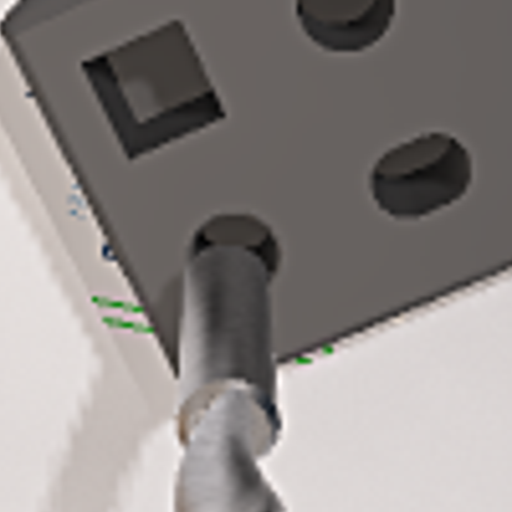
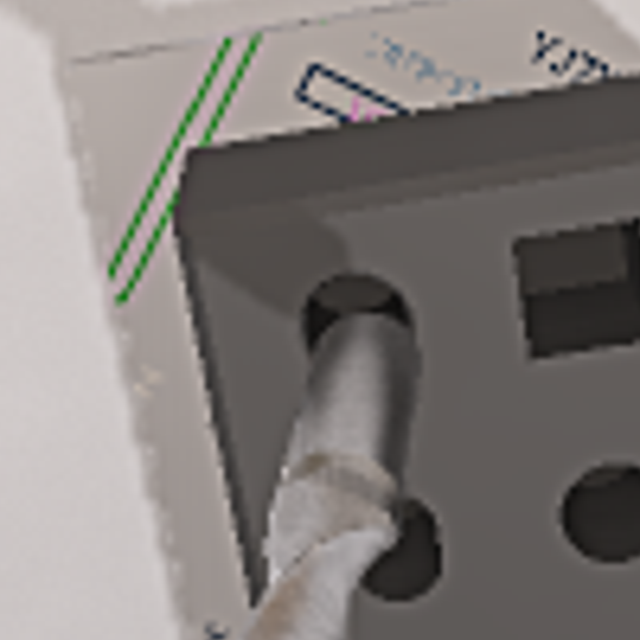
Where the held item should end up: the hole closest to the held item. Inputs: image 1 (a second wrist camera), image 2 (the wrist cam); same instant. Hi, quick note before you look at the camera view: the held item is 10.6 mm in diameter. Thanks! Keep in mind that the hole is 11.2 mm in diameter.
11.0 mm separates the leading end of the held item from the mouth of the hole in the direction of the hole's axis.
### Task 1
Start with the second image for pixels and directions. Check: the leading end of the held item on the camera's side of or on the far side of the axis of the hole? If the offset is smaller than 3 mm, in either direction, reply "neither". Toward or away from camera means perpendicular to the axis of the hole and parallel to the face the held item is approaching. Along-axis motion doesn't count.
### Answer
neither
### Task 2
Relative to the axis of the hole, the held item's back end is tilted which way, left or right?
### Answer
Left
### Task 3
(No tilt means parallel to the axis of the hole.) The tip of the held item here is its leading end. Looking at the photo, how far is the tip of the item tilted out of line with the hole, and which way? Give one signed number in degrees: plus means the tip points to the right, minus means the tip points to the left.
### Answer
6°
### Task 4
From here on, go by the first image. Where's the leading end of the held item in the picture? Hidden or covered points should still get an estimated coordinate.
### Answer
(225, 281)
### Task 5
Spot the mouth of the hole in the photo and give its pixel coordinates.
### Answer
(234, 257)
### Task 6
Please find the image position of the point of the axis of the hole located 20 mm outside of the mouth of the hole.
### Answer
(234, 312)
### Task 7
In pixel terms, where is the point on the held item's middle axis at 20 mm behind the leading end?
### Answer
(227, 359)
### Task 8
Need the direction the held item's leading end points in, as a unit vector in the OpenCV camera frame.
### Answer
[-0.03, -0.41, 0.91]
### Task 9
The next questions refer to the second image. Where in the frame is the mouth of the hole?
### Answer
(356, 327)
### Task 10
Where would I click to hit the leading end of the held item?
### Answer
(368, 359)
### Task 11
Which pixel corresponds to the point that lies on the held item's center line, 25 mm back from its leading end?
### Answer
(347, 463)
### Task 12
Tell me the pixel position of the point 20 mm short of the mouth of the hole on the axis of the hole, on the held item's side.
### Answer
(361, 403)
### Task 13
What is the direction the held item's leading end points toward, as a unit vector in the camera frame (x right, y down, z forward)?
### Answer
[0.10, -0.31, 0.95]
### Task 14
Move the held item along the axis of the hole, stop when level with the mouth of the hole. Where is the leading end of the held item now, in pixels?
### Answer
(365, 320)
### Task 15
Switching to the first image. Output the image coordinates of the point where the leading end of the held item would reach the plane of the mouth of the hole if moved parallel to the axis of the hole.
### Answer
(226, 252)
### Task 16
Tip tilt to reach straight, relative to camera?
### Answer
6° away from the camera.
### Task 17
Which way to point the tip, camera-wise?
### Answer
Away from the camera.
